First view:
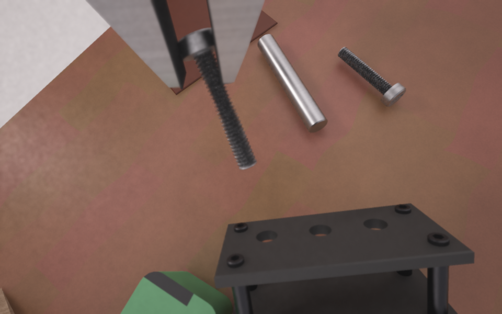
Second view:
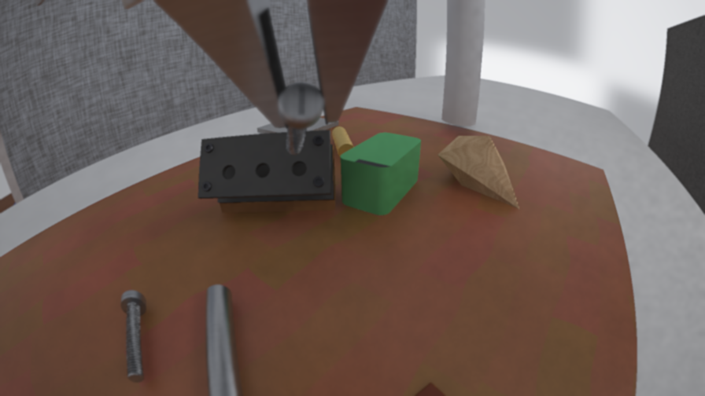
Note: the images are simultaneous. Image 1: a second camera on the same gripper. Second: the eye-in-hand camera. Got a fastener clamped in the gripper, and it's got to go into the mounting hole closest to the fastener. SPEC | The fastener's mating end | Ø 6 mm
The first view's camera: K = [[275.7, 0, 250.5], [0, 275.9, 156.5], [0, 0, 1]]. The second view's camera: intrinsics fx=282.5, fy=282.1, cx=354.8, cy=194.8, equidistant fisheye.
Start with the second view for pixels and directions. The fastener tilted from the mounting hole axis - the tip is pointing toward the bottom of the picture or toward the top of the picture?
down

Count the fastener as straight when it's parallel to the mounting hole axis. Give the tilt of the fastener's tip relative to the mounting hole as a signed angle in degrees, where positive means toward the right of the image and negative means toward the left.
-13°

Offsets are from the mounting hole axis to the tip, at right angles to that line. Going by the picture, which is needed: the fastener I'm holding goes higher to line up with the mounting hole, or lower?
lower
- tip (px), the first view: (248, 165)
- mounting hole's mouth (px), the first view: (266, 236)
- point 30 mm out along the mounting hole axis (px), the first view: (253, 147)
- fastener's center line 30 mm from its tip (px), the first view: (208, 67)
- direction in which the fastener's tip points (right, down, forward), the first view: [0.36, 0.91, 0.23]
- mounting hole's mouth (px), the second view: (299, 168)
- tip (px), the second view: (294, 147)
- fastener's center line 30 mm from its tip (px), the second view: (299, 114)
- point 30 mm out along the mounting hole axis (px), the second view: (285, 151)
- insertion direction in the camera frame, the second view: [-0.03, 0.11, 0.99]
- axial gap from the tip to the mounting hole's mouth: 25.2 mm
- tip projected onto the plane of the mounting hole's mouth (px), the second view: (303, 162)
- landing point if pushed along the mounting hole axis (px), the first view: (259, 241)

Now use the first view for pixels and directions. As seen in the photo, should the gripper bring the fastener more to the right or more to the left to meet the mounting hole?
It should bring it more to the right.

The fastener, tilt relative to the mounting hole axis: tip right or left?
right

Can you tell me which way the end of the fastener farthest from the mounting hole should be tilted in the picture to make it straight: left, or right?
Right
